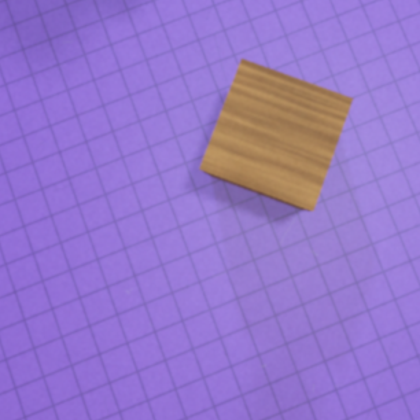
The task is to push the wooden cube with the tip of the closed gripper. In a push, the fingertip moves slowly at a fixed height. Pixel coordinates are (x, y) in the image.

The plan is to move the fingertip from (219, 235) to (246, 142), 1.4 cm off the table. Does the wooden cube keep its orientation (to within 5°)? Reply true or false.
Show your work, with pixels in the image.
In the image, it goes mostly up.
The center of mass is at (275, 141).
The push's line passes left of the center of mass.
Pushing up, left of the center of mass, turns it clockwise.
Answer: false
